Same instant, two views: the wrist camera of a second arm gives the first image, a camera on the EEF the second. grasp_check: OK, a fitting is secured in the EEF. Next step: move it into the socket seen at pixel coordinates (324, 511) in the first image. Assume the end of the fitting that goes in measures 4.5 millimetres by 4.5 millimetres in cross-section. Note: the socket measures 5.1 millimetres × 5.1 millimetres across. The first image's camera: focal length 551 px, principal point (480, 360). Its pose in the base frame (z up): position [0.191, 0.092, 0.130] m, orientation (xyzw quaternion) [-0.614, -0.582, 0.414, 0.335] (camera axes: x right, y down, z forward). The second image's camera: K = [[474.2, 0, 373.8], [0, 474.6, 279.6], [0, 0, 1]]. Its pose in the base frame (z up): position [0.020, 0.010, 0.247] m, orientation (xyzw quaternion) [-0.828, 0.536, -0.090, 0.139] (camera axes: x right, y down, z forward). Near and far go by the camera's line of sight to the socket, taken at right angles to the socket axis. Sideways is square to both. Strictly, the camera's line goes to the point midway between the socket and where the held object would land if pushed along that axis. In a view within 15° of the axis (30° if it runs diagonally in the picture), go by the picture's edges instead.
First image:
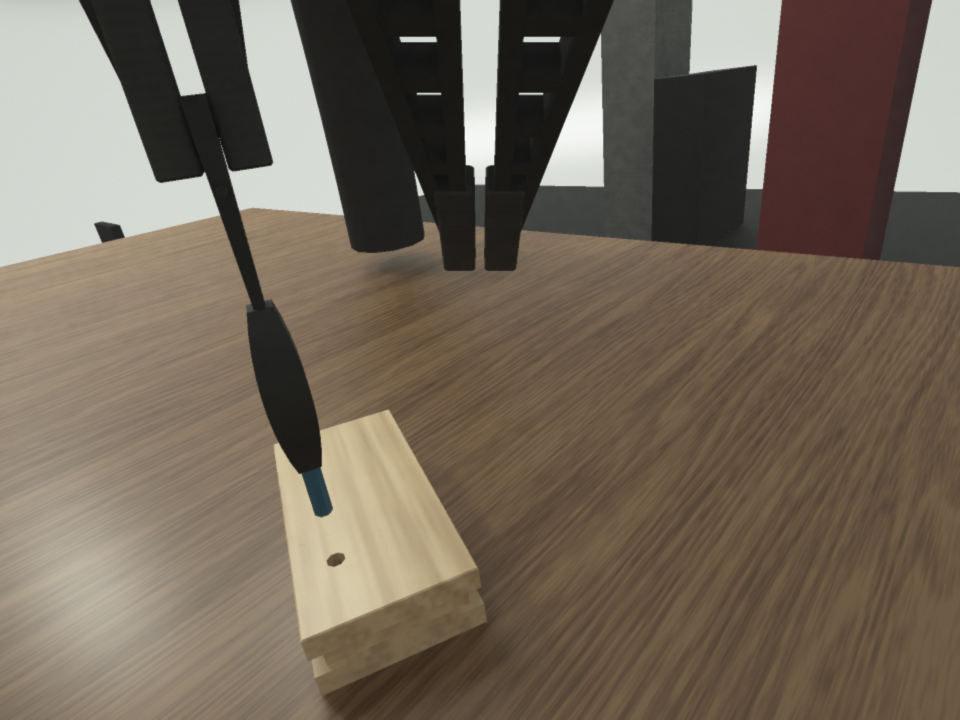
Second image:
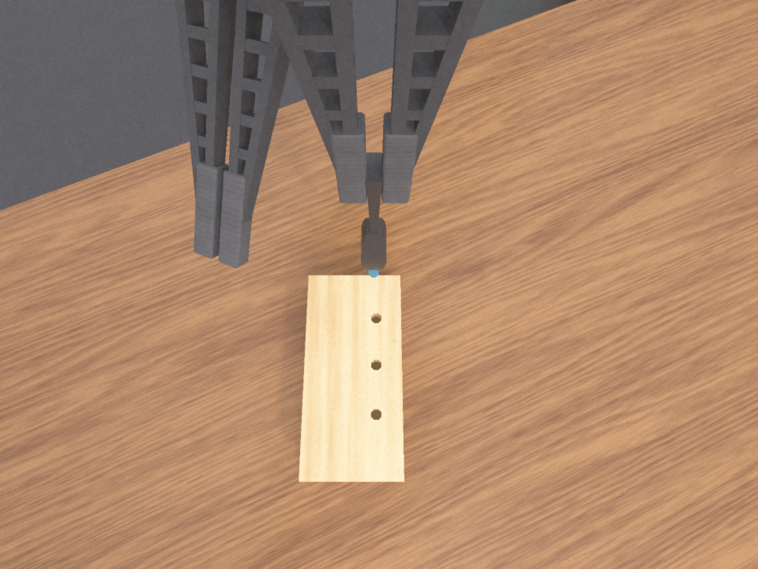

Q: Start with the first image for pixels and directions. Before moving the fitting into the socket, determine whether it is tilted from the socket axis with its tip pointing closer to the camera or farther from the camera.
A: Closer

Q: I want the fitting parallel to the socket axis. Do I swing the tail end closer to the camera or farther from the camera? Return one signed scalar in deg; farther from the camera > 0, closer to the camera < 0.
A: -2

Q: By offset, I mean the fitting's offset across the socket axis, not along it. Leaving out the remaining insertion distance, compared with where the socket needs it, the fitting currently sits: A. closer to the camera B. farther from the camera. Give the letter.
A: A

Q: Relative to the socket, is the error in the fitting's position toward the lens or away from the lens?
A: Toward the lens

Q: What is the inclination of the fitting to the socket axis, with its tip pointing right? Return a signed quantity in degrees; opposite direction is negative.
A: 0
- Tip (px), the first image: (323, 510)
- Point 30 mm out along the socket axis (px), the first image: (300, 434)
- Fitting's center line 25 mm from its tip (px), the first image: (296, 423)
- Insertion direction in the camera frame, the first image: [0.12, 0.89, 0.43]
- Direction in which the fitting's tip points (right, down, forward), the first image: [0.13, 0.90, 0.41]
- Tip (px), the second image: (373, 273)
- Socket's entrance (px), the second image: (376, 364)
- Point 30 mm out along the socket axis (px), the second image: (376, 353)
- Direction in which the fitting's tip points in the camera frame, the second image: [0.00, 0.30, 0.96]
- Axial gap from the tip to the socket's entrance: 28.2 mm
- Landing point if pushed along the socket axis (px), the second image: (373, 291)
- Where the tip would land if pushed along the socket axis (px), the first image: (349, 592)
